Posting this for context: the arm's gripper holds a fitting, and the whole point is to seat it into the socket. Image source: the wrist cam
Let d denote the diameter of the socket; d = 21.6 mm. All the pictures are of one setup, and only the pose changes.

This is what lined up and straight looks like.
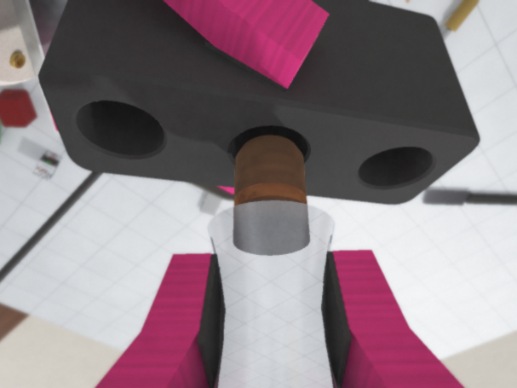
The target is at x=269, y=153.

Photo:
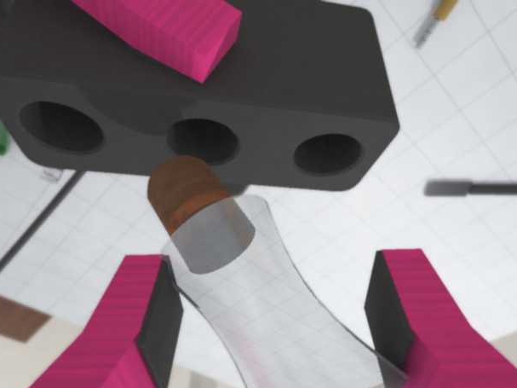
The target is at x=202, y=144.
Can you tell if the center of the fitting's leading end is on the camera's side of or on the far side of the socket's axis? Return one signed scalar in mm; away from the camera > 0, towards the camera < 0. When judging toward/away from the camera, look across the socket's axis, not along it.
-0.3
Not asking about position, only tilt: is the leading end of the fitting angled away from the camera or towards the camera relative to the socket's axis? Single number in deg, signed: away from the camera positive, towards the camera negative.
+14
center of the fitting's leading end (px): x=175, y=177

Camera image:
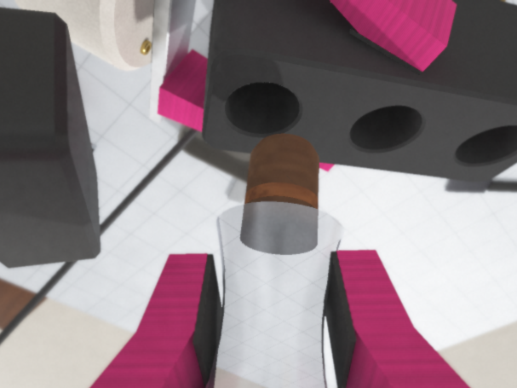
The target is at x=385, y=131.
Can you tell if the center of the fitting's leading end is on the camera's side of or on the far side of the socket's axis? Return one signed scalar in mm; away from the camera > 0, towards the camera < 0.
-15.5
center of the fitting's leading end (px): x=285, y=151

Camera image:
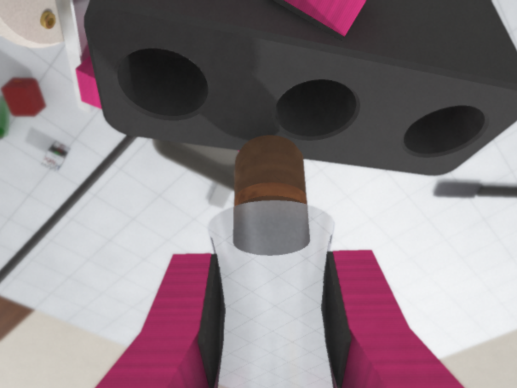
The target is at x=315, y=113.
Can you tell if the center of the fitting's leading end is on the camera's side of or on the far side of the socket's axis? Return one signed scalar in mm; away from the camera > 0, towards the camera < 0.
+7.5
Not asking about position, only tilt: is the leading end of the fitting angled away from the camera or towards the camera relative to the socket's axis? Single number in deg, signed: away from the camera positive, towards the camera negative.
0
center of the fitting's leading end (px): x=269, y=153

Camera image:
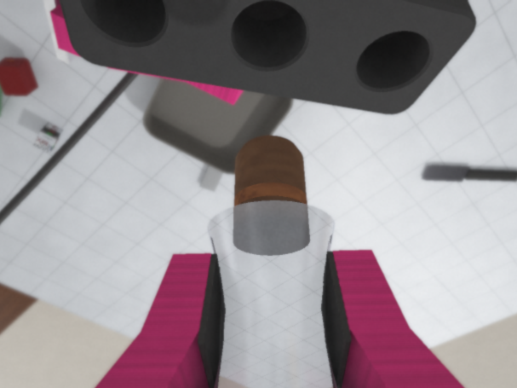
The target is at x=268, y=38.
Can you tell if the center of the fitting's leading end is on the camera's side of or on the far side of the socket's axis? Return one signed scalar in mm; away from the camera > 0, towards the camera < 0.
+14.0
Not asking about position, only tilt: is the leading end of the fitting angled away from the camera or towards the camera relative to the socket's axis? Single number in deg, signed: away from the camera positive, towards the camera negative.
0
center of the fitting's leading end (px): x=269, y=153

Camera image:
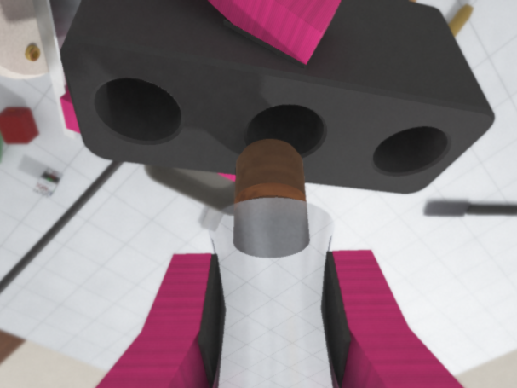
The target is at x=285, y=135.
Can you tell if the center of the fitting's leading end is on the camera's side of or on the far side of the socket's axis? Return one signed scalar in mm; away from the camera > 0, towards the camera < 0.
+4.5
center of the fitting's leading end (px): x=269, y=158

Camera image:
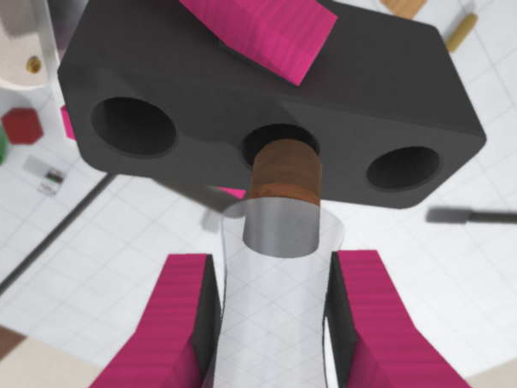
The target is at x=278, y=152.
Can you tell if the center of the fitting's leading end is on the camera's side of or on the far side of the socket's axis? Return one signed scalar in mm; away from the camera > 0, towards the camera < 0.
+1.3
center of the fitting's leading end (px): x=288, y=158

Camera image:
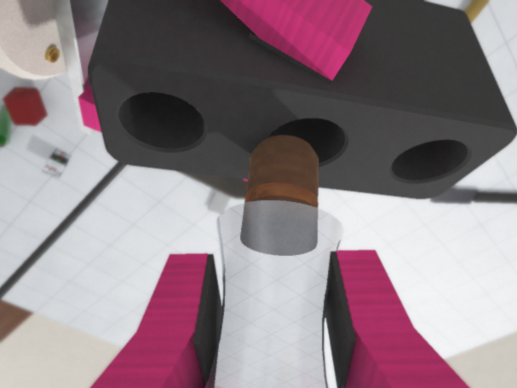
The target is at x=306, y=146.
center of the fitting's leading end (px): x=284, y=153
